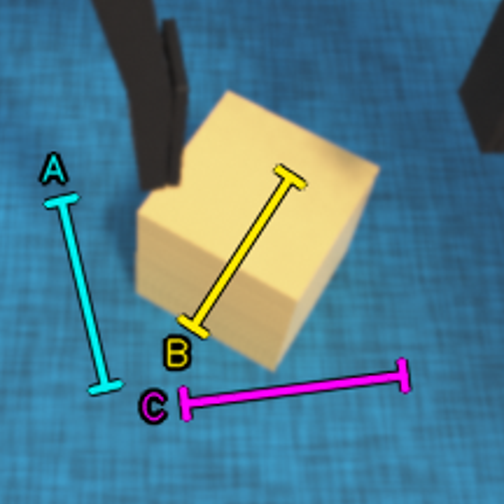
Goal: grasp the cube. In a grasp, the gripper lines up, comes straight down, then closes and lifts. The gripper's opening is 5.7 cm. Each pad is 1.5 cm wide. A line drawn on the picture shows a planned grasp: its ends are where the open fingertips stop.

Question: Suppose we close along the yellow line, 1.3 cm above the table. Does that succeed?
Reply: Yes.
